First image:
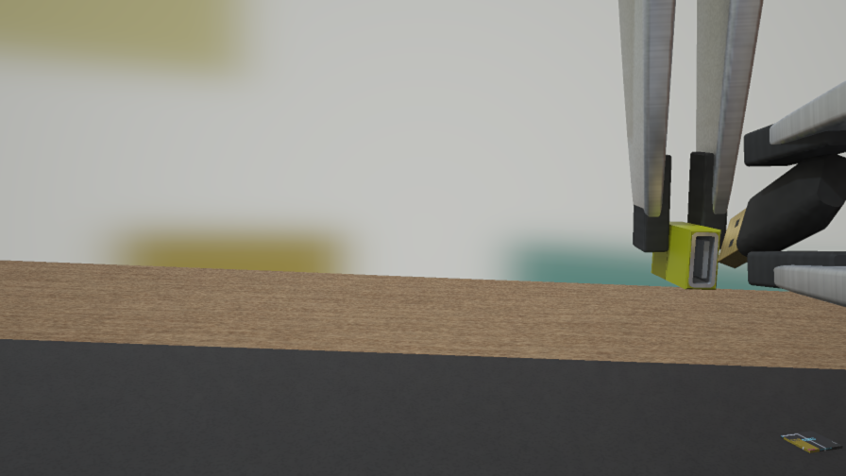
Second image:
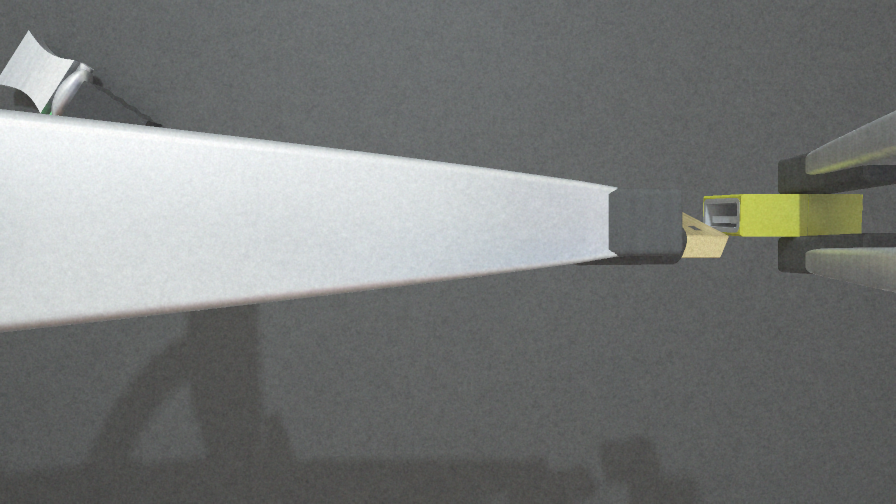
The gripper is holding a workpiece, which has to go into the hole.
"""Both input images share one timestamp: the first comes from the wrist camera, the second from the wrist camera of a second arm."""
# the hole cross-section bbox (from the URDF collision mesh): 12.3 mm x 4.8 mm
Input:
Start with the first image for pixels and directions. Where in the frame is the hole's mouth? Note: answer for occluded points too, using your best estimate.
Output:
[703, 260]

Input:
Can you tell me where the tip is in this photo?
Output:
[732, 243]

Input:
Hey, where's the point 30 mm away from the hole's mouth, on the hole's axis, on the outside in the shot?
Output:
[771, 283]

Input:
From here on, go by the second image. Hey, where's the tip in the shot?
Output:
[700, 234]

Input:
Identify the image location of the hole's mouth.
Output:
[720, 215]

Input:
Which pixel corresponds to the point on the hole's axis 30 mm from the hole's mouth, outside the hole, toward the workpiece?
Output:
[573, 215]

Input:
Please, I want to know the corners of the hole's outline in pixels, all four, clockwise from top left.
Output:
[705, 203], [737, 202], [736, 227], [705, 226]

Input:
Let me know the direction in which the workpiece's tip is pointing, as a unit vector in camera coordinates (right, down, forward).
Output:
[0.88, 0.00, 0.47]

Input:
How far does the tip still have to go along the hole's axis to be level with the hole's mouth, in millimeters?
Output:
6.6 mm

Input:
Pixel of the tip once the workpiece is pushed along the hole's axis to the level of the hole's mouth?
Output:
[733, 234]

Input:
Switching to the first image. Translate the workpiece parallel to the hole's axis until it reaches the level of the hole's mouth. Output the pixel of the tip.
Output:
[719, 240]

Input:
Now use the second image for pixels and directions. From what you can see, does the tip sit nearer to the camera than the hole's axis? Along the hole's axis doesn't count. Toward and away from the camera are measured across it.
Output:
Yes

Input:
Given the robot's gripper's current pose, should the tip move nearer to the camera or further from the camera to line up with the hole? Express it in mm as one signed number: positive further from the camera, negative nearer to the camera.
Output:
5.1

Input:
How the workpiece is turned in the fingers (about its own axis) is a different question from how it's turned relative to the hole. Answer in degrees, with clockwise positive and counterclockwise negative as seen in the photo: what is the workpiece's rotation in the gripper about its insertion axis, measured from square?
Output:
+24.2°

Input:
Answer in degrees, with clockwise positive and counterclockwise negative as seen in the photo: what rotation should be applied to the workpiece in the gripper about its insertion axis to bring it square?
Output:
-24.2°

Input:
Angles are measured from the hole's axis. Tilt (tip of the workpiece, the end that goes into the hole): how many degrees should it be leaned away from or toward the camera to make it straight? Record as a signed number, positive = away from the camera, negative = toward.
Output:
-24.2°

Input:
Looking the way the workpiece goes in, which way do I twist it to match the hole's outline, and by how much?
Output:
Counterclockwise, 21.9°

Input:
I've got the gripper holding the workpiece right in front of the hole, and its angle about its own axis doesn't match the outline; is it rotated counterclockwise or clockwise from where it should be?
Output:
It's rotated 21.9° clockwise from where it should be.

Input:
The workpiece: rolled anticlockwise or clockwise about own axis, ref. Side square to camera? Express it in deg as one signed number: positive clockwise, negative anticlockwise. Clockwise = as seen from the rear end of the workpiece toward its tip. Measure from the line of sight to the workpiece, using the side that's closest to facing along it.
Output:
22.8

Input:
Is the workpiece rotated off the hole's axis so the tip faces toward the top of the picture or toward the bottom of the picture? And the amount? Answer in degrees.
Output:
1.4° down

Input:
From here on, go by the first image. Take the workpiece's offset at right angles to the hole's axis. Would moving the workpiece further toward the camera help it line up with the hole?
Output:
Yes
